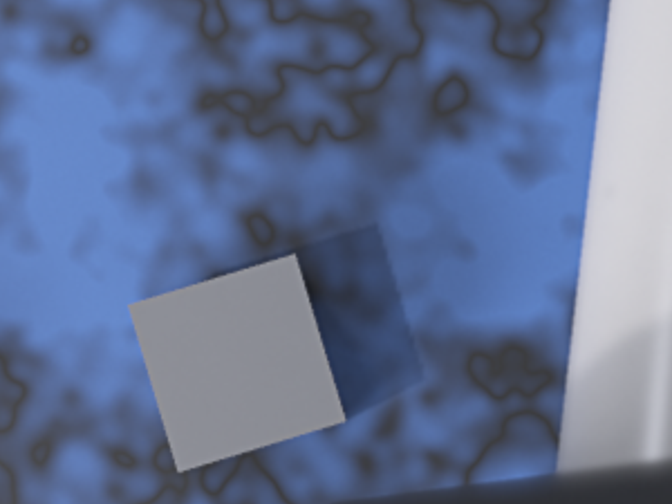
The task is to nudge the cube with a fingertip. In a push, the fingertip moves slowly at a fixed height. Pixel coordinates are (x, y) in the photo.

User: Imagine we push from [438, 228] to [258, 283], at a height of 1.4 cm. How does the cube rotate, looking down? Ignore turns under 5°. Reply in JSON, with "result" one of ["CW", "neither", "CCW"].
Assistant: {"result": "CCW"}
